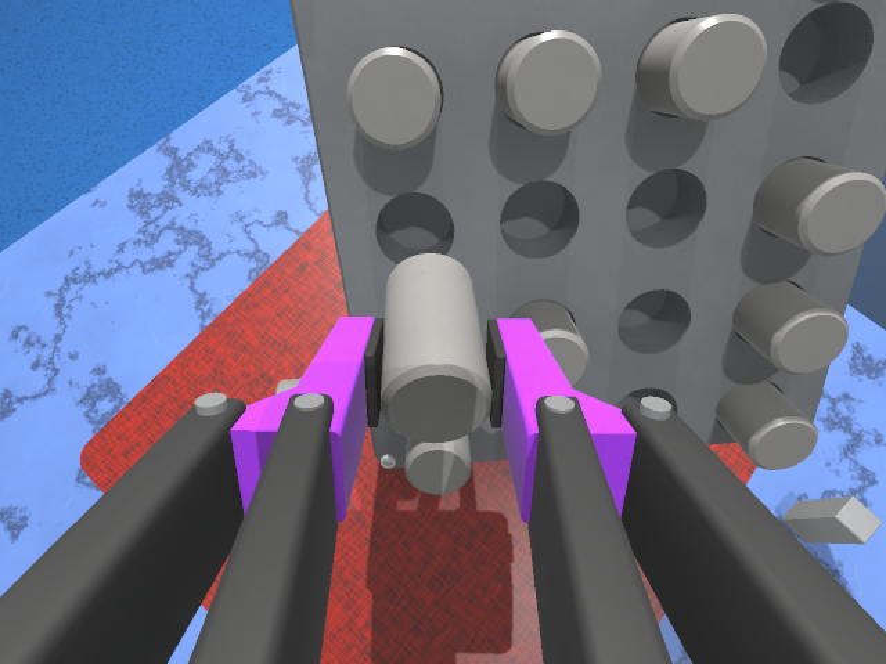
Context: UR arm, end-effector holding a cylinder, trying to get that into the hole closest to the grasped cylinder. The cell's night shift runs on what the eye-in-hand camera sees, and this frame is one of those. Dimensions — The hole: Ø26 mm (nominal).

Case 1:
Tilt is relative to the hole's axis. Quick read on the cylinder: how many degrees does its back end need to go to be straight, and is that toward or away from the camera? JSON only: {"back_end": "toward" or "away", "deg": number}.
{"back_end": "toward", "deg": 12}

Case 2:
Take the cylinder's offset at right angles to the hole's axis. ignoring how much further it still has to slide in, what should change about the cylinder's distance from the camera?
make it closer

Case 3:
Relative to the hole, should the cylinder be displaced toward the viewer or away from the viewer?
Toward the viewer

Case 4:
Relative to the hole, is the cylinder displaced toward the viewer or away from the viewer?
Away from the viewer

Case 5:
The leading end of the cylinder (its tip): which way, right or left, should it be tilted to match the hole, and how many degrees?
Right, 4°

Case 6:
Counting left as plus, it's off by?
-6 mm
